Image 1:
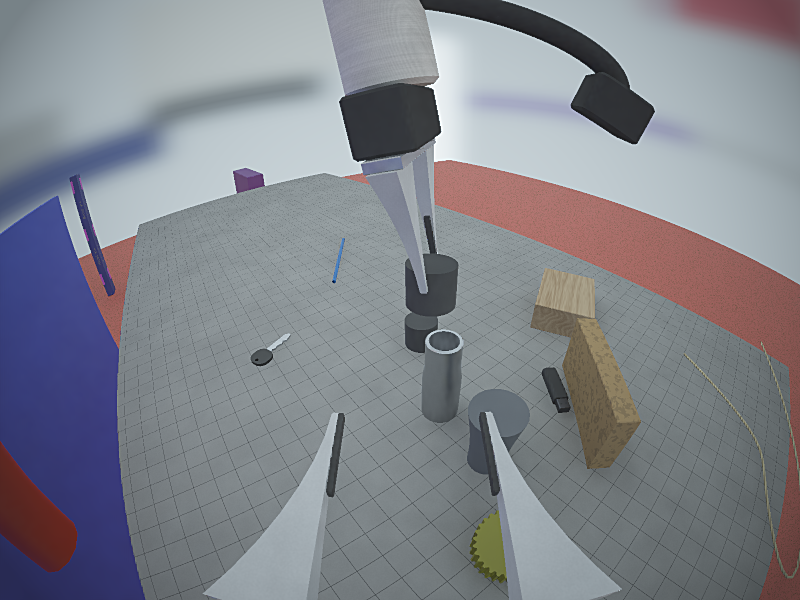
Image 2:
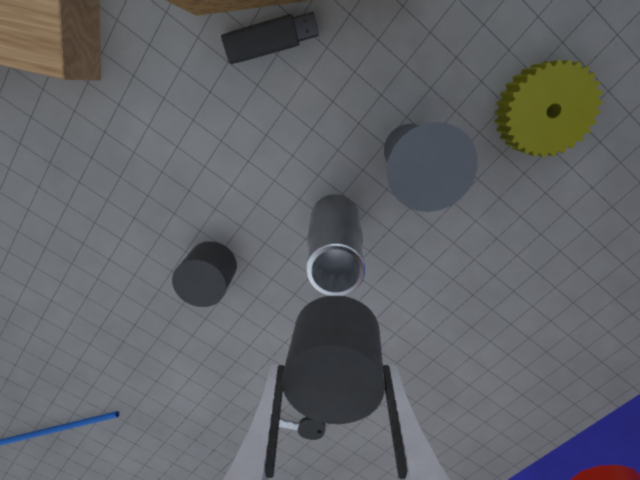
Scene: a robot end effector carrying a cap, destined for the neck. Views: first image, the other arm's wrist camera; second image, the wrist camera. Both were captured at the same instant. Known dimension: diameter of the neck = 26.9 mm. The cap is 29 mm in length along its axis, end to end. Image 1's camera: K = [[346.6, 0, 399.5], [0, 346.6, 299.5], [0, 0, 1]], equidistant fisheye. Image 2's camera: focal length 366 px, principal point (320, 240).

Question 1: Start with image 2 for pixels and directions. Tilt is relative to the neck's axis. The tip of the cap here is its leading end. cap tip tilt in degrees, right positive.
3

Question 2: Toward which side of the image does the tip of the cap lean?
Right

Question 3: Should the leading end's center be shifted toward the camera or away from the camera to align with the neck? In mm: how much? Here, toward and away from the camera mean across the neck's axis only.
toward, 10.5 mm

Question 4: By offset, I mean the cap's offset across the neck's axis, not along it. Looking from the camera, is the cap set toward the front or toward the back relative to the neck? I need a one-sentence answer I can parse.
It is set toward the back.
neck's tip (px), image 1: (444, 340)
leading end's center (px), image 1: (430, 303)
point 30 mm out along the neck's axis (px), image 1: (446, 304)
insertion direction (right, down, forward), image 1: [0.03, 0.85, 0.53]
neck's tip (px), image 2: (335, 271)
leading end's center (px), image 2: (336, 331)
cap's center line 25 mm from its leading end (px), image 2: (333, 378)
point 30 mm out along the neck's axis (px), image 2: (336, 309)
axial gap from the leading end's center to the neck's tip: 29.5 mm
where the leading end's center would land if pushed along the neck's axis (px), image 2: (336, 291)
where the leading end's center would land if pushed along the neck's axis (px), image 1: (429, 339)

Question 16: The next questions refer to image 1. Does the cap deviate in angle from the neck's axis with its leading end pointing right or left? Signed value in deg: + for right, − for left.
0

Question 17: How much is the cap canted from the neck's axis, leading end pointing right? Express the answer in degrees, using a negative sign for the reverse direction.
0
